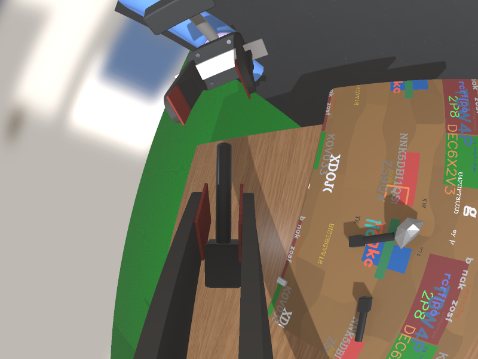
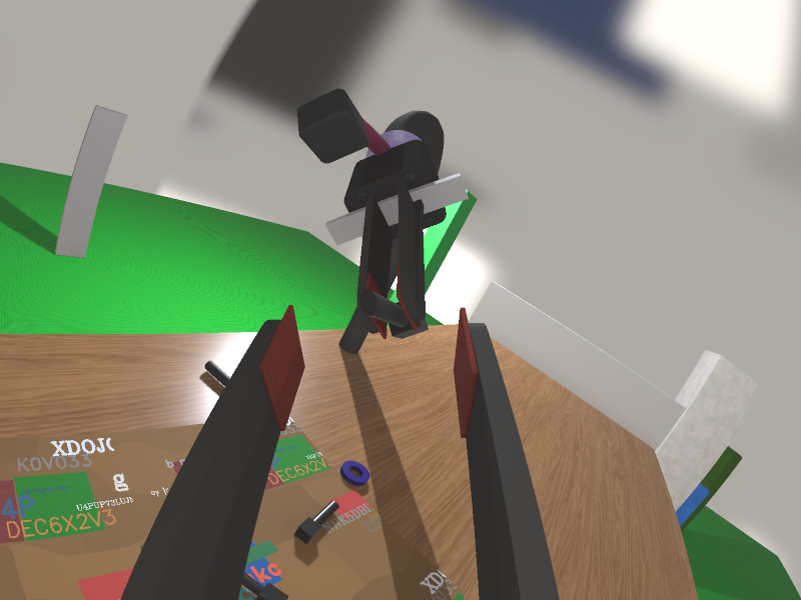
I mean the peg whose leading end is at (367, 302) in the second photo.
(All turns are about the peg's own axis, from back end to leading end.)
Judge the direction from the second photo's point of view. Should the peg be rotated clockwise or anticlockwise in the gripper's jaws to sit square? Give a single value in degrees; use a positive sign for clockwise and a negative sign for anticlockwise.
+4
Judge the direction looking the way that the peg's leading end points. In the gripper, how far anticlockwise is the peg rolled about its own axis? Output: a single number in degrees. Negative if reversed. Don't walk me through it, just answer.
-4
